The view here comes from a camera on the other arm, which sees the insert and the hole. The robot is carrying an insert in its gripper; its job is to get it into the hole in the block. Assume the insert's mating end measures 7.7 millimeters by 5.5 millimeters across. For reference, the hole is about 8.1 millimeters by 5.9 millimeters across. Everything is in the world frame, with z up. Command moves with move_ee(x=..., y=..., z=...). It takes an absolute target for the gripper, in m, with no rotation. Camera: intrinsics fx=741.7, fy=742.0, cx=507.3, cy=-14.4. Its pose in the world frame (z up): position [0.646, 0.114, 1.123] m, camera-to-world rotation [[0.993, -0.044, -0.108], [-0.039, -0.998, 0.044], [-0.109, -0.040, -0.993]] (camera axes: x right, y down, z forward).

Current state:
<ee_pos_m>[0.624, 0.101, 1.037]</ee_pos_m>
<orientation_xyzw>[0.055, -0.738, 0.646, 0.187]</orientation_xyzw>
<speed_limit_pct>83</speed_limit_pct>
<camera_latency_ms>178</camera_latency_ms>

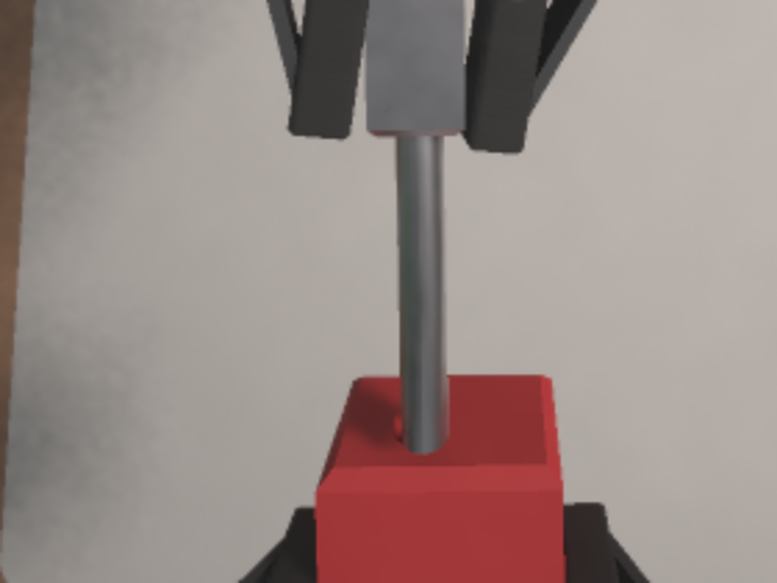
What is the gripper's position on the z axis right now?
1.037
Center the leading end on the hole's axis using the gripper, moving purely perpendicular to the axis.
move_ee(x=0.622, y=0.102, z=1.032)
